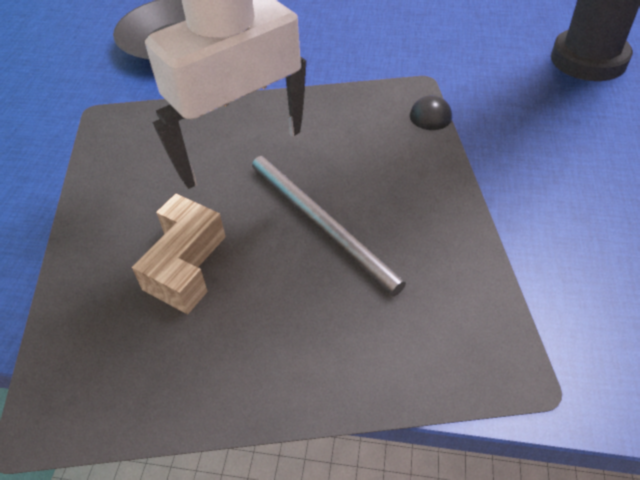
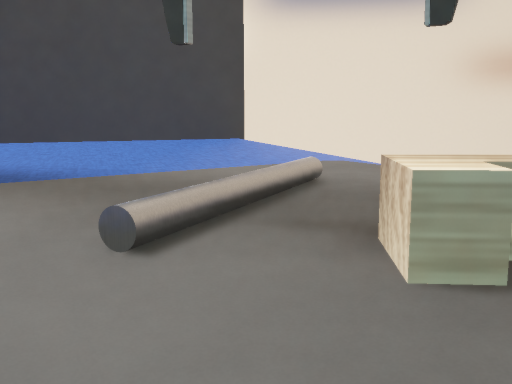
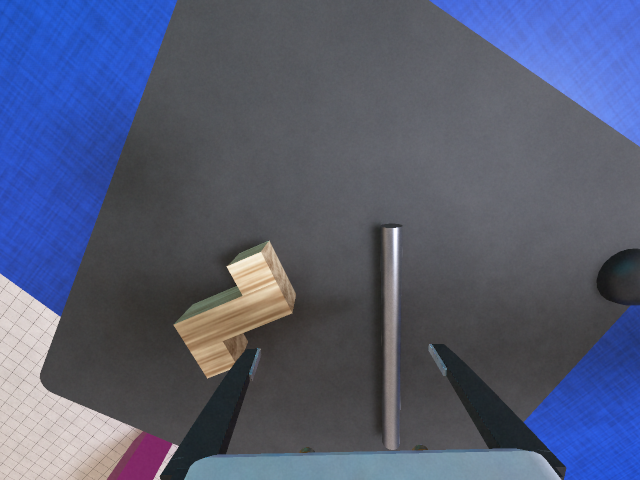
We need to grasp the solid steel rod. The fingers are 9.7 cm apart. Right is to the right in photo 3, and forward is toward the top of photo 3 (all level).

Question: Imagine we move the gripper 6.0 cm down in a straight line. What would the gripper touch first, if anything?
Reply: The Z-shaped piece
